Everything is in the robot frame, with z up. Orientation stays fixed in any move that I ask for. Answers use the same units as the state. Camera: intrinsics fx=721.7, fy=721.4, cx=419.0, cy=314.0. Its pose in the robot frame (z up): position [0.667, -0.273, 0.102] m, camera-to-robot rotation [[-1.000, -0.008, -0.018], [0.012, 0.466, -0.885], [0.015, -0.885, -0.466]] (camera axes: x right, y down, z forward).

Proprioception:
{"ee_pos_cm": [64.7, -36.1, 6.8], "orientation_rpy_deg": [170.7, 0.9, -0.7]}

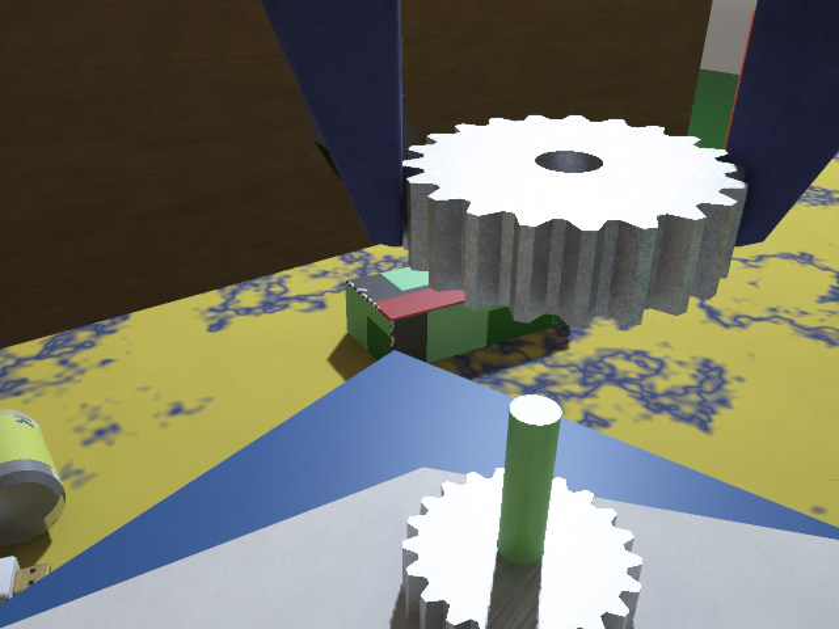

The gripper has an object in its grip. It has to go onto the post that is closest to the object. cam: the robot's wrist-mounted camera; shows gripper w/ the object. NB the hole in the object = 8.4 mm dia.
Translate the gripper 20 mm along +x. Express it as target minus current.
[2.0, 0.0, 0.0]
